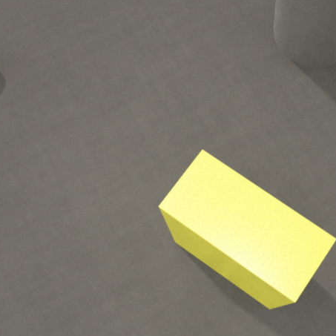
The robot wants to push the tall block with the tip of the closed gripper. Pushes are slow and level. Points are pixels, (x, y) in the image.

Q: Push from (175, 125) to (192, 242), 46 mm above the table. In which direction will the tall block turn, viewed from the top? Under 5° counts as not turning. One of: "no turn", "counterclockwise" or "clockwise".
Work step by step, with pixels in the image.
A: In the image, it goes mostly down.
The center of mass is at (240, 240). Projected to the push's height, it's at (243, 233).
The push's line passes left of the center of mass.
Pushing down, left of the center of mass, turns it counterclockwise.
Answer: counterclockwise
